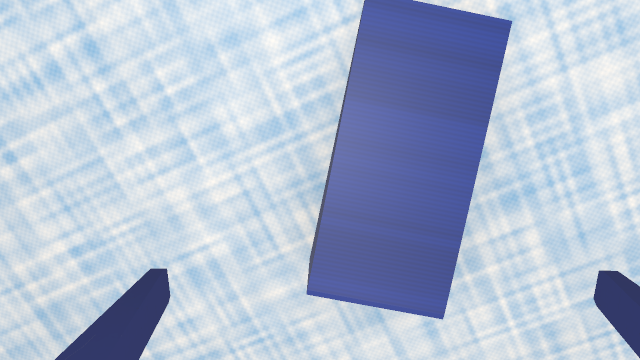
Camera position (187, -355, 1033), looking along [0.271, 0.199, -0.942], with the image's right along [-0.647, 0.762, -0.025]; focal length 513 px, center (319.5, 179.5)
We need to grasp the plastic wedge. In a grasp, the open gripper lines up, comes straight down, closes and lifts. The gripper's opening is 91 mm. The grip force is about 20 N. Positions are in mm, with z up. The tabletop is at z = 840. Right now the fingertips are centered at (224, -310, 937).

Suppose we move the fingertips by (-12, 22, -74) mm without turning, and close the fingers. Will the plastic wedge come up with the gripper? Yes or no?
No

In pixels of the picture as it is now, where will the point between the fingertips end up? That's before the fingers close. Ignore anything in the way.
(432, 185)

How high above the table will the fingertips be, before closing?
23 mm

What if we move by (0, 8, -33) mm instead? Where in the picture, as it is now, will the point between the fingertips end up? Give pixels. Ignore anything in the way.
(390, 236)

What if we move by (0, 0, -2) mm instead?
(379, 279)

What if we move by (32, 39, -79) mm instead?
(381, 289)
